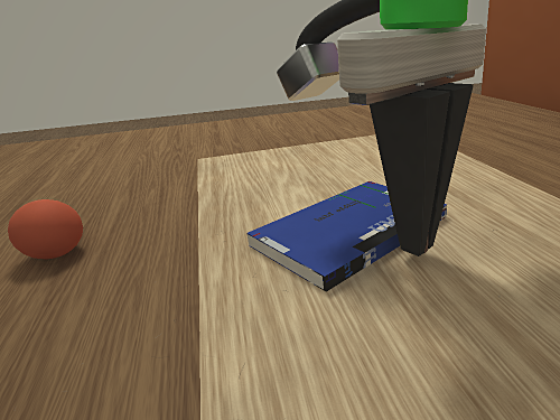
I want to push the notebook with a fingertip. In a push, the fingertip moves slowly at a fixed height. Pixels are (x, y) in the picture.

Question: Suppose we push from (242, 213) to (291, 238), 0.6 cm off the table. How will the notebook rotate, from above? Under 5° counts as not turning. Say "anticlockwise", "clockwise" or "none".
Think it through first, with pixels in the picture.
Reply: In the picture, it goes mostly right.
The center of mass is at (352, 224).
The push's line passes below the center of mass.
Pushing right, below the center of mass, turns it counterclockwise.
Answer: anticlockwise
